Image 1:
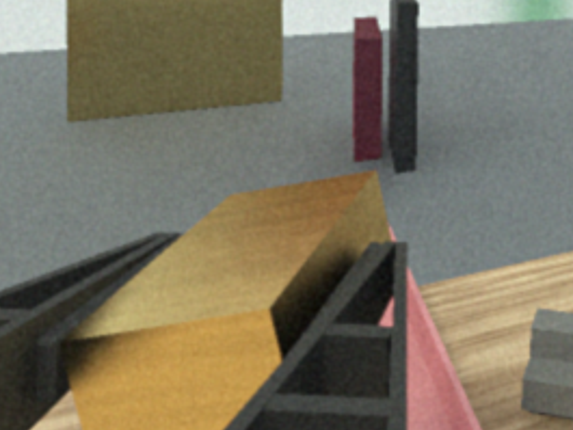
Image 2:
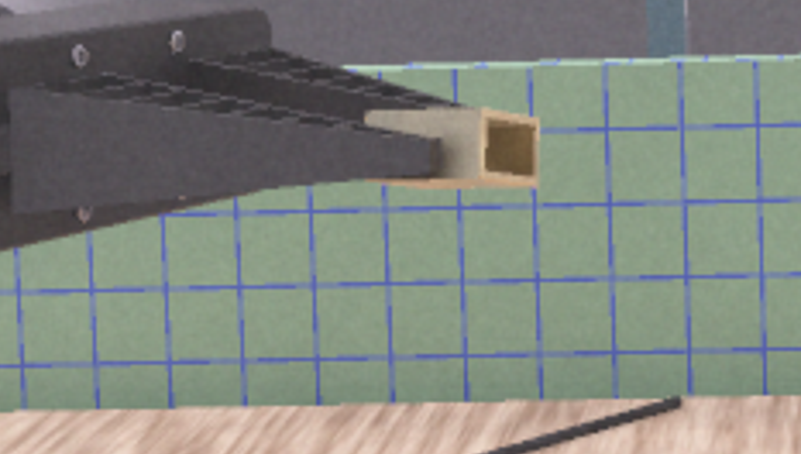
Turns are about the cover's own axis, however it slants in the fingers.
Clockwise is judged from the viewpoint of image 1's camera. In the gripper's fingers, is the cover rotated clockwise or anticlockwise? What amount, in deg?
Anticlockwise, 12 degrees
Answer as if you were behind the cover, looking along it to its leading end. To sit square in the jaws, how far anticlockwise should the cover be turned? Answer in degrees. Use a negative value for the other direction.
-12
